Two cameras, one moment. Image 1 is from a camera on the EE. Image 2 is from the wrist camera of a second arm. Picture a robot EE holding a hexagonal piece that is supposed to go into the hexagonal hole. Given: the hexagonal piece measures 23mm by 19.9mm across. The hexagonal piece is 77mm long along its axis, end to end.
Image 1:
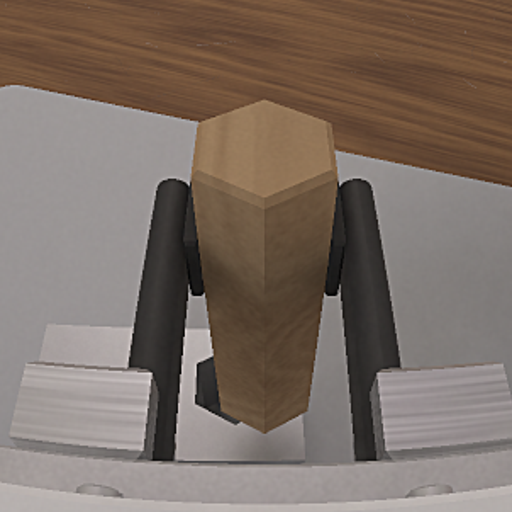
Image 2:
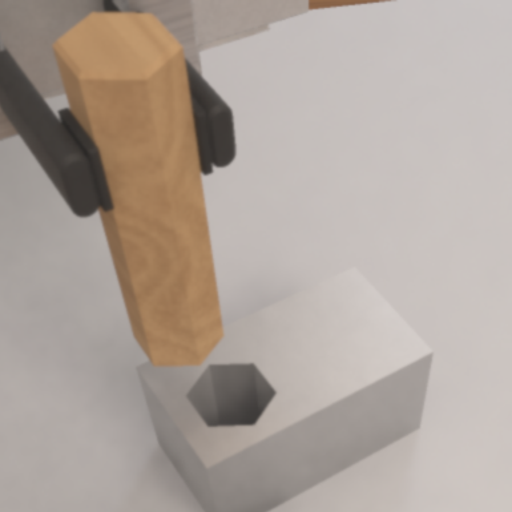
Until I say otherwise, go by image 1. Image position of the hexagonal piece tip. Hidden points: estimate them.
[264, 391]
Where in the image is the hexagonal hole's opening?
[235, 383]
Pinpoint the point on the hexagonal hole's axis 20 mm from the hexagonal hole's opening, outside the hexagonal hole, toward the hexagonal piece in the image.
[232, 347]
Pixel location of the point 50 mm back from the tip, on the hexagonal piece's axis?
[264, 264]
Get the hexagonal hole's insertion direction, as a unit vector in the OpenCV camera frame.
[0.00, 0.76, 0.65]
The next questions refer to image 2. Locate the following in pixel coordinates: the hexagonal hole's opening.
[231, 394]
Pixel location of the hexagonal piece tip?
[179, 338]
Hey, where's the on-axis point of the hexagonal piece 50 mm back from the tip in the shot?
[144, 172]
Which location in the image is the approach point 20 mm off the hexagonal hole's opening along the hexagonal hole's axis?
[224, 344]
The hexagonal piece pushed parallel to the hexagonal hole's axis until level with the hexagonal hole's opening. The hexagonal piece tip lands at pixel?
[188, 380]
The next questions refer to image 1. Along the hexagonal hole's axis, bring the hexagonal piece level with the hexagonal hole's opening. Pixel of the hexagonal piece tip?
[264, 418]
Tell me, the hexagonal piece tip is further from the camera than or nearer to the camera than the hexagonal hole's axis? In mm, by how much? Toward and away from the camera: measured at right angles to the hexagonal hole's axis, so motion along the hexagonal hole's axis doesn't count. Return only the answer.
nearer, 10.8 mm
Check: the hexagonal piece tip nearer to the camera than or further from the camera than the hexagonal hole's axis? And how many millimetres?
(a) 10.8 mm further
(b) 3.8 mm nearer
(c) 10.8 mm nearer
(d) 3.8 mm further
c
